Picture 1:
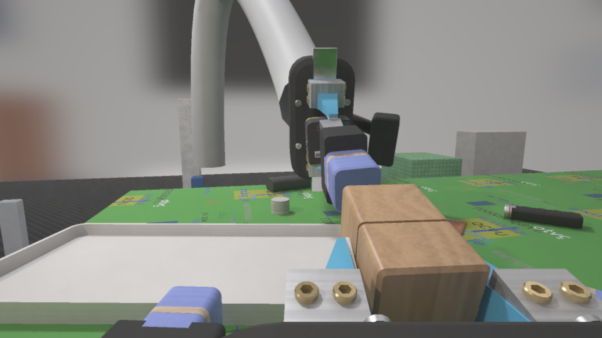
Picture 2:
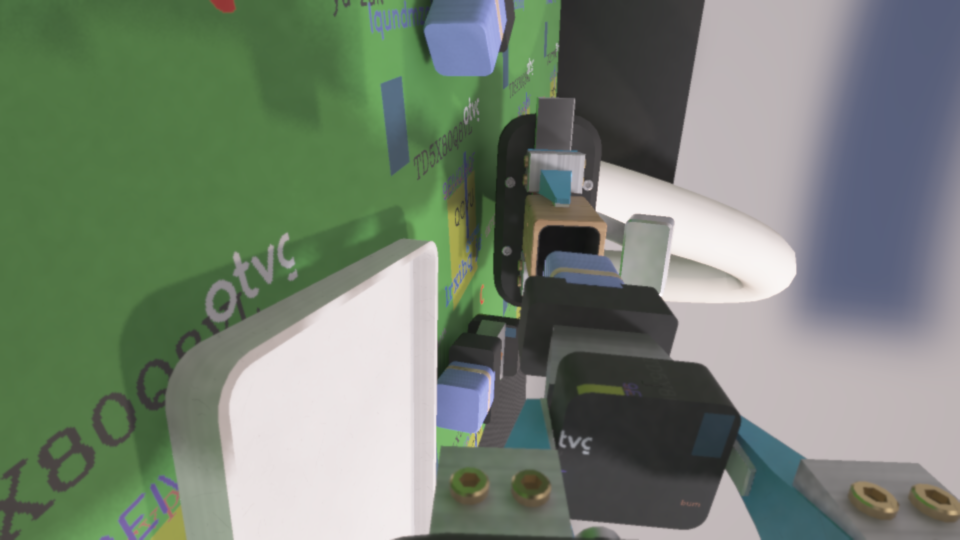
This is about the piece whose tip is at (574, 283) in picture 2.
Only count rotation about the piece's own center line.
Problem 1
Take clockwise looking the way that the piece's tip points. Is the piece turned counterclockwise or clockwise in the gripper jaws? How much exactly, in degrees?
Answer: Clockwise, 3.6°

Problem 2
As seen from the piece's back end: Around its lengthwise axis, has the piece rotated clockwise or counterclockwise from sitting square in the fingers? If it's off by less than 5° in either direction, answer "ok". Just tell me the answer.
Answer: ok
